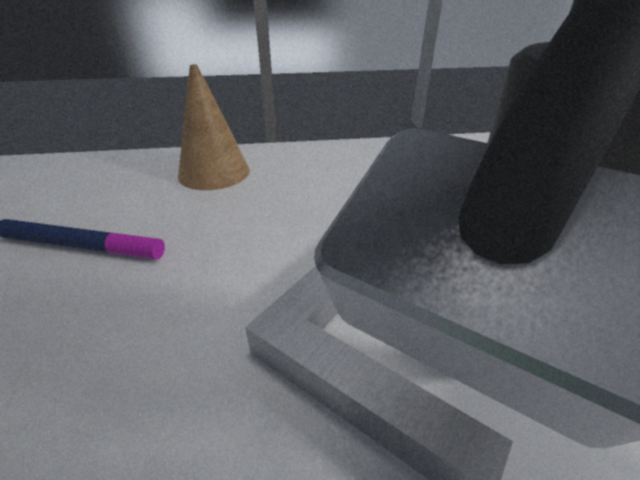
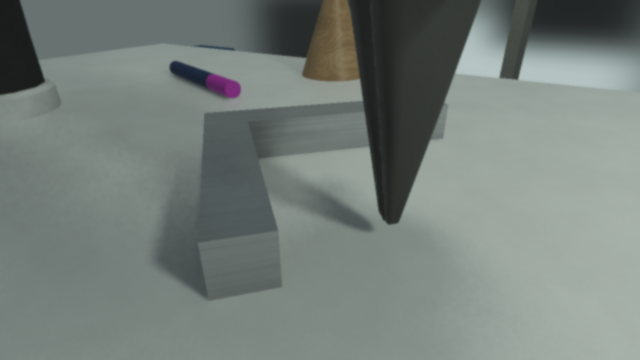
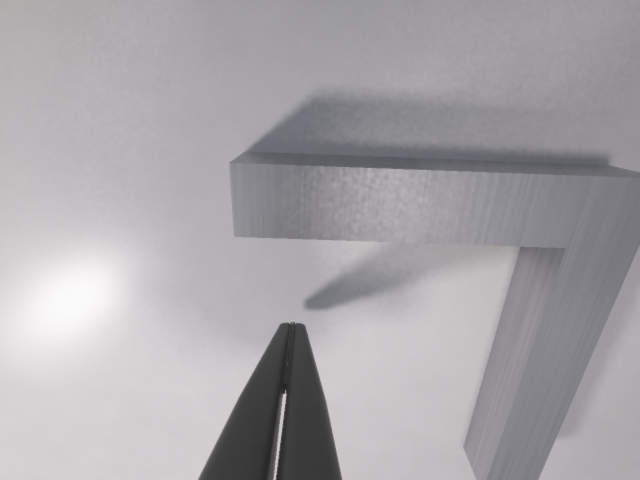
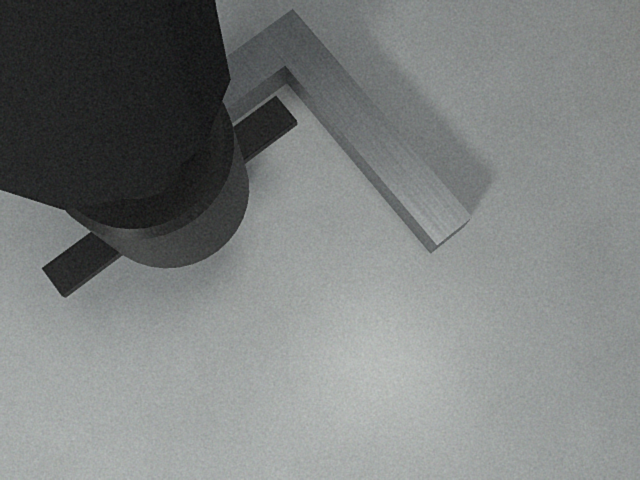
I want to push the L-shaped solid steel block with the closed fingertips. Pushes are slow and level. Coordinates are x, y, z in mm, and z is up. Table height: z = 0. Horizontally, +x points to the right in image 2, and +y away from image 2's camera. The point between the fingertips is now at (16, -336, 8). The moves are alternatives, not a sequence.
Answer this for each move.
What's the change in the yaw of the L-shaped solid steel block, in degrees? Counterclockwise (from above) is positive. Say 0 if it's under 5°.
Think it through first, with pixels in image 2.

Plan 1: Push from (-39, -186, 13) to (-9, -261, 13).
Center of mass: (297, 146)
Path: (282, 104) to (323, 139)
Looking along the push, its line passes 17 mm left of the center of mass.
Pushing on the left turns it clockwise.
Answer: -13

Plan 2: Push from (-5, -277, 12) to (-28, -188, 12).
Center of mass: (297, 146)
Path: (331, 151) to (297, 105)
Looking along the push, its line passes 16 mm right of the center of mass.
Pushing on the right turns it counterclockwise.
Answer: 17
